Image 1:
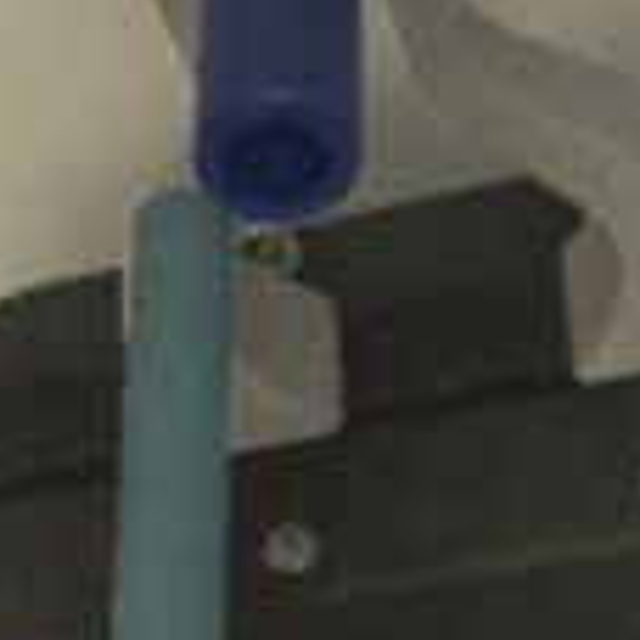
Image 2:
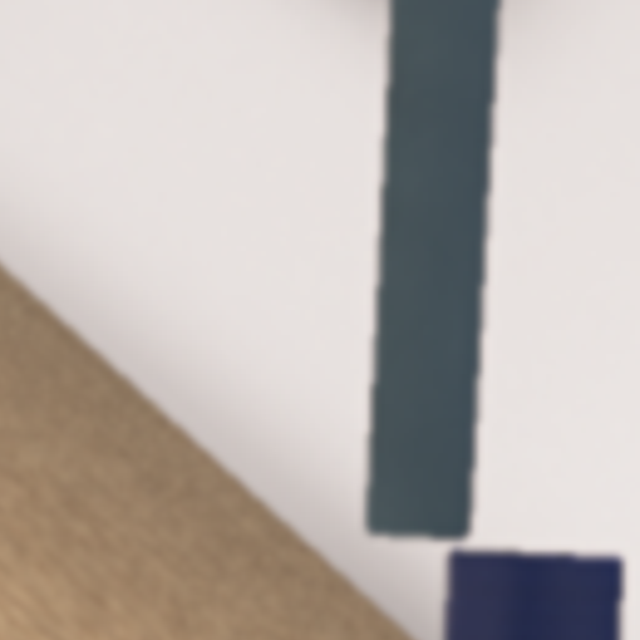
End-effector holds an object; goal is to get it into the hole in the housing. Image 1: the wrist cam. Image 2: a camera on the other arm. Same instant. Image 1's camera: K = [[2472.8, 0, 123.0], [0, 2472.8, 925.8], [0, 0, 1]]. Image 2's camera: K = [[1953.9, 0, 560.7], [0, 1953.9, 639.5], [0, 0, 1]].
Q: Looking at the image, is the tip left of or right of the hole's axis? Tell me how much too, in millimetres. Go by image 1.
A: Left, 5.9 mm
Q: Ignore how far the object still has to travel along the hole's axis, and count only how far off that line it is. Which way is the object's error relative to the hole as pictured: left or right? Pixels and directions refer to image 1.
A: Left
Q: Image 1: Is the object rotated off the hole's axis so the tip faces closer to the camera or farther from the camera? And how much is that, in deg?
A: Closer, 1 degree
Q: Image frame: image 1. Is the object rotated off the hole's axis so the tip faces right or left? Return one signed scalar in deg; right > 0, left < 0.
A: -1
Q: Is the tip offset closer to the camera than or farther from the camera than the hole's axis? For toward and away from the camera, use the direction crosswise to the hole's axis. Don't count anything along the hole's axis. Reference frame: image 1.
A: Farther
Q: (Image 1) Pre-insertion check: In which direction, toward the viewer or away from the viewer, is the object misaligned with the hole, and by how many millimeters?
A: Away from the viewer, 4.7 mm
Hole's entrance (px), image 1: (276, 163)
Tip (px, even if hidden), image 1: (183, 221)
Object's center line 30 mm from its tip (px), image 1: (170, 572)
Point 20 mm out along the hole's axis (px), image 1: (268, 387)
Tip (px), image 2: (417, 538)
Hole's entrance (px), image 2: (536, 551)
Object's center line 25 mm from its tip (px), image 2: (439, 116)
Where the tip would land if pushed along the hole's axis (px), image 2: (417, 546)
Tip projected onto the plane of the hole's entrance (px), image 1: (183, 216)
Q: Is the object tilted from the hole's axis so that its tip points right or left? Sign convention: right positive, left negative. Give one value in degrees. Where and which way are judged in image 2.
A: -1
